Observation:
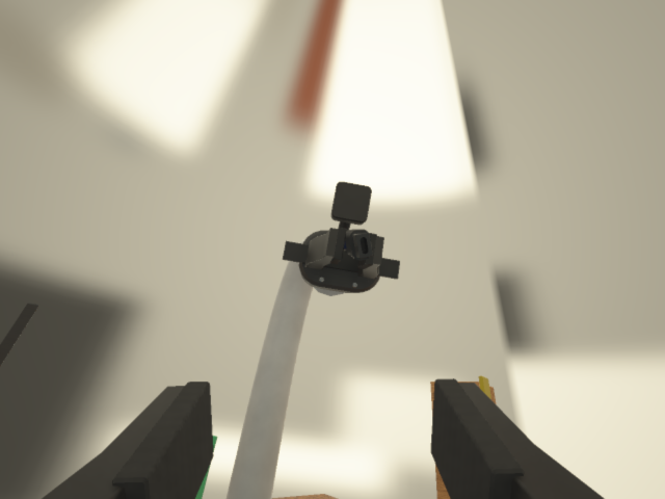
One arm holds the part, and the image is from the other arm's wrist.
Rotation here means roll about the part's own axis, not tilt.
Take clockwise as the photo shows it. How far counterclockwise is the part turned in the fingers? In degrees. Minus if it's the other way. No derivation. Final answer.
20
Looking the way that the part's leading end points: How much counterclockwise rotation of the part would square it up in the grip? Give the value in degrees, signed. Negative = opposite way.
20
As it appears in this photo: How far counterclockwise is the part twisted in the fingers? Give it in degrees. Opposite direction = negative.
20
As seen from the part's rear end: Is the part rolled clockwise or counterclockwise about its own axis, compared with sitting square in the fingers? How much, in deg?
clockwise, 20 deg
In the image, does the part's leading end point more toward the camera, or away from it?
toward
